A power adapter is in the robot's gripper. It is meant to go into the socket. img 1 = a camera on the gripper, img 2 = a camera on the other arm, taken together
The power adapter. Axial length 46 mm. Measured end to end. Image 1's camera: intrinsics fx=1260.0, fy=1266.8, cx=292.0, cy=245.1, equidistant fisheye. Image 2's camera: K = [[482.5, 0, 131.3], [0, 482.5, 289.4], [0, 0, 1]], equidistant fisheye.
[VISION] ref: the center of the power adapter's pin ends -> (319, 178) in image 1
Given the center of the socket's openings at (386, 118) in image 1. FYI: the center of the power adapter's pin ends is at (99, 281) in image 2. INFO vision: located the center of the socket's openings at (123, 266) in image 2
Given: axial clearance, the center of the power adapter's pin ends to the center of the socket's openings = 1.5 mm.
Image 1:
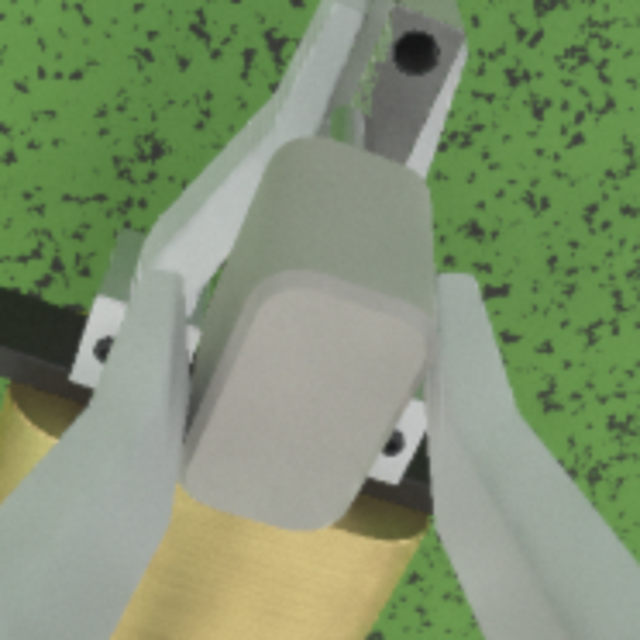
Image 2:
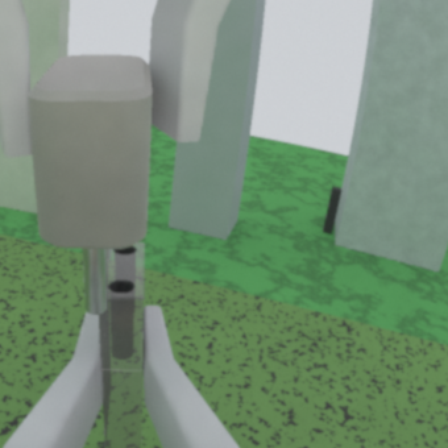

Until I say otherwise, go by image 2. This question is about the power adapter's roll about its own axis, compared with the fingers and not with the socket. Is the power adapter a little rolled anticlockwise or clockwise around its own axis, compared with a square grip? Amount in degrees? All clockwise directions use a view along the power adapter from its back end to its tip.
clockwise, 21 degrees
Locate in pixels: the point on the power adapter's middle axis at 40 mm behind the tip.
(95, 103)
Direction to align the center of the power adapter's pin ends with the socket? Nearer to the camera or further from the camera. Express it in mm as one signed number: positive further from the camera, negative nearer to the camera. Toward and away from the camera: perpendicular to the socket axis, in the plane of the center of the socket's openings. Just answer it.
10.0
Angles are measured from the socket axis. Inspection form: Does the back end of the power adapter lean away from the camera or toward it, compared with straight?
The back end leans 7° toward the camera.
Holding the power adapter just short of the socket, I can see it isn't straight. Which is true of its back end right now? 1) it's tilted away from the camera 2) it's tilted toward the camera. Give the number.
2
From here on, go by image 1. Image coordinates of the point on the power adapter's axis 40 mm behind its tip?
(303, 379)
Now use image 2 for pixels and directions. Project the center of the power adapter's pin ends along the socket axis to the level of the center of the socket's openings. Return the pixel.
(99, 288)
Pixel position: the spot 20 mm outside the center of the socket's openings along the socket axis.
(122, 187)
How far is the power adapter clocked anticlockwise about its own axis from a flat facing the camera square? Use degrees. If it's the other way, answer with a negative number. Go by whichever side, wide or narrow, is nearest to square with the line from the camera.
-5
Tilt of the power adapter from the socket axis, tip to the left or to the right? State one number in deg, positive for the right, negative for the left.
-1
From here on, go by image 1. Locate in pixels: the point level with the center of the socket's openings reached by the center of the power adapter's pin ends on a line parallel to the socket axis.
(320, 173)
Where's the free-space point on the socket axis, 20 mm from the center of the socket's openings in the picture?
(391, 182)
